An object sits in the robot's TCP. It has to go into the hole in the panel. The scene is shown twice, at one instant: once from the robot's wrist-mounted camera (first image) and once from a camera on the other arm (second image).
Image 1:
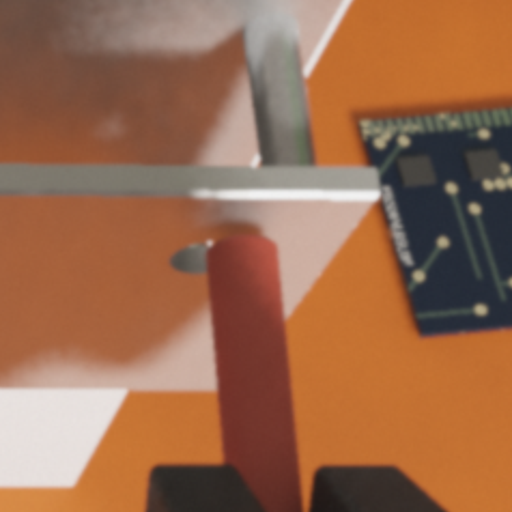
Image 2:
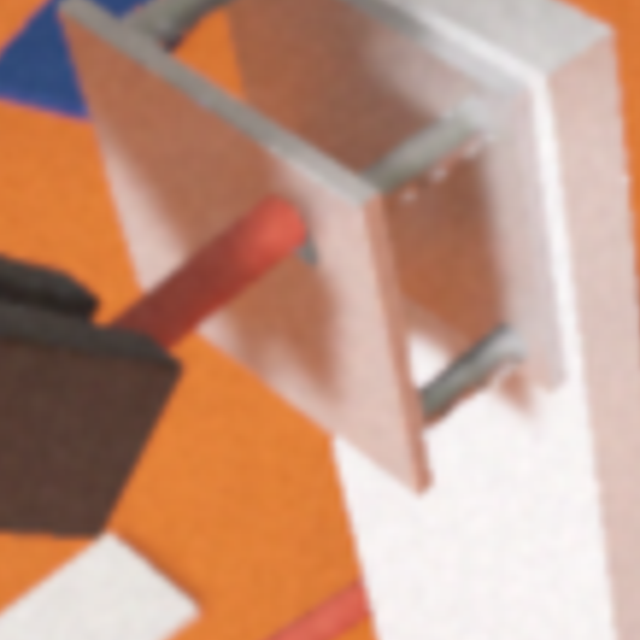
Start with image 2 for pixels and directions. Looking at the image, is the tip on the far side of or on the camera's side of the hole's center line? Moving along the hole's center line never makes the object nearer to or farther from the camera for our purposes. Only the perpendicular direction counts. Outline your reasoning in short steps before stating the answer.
Image 2: tip at (289, 215), hole at (300, 240)
Image 1: tip at (240, 246), hole at (204, 258)
Let g be the gap along the axis, d the offset away from image 2's camera, and s the offset downward in image 2
s ≈ -2.7 mm
In image 2 it looks -0.5 mm out along the axis: 0.92 g + 0.39 d = -0.5
In image 1 it looks 3.2 mm across the axis (right is positive): -0.88 d + 0.48 s = 3.2
Solving: g = 1.6 mm, d = -5.1 mm
Final answer: Camera's side
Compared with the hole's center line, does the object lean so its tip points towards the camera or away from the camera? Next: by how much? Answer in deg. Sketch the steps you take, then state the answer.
If it were straight, the object would be seen about 67° from end-on
It's seen about 71° from end-on
Its tail end leans 71 - 67 = 4° away from the camera, so its tip points towards the camera
Final answer: 4 deg towards
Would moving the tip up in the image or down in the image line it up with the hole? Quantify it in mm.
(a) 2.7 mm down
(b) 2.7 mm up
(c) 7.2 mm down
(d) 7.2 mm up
a
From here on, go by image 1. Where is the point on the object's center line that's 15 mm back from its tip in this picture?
(255, 406)
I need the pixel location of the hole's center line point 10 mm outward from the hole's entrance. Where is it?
(215, 356)
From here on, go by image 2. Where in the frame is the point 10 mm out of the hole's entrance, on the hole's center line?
(227, 291)
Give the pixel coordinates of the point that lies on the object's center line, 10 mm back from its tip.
(217, 273)
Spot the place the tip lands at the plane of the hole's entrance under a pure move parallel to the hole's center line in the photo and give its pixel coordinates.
(301, 207)
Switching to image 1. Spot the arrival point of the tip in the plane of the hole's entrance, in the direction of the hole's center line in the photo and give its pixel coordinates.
(238, 229)
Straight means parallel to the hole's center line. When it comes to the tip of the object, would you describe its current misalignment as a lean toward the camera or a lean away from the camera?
Toward
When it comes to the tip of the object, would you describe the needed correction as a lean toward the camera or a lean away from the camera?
Away
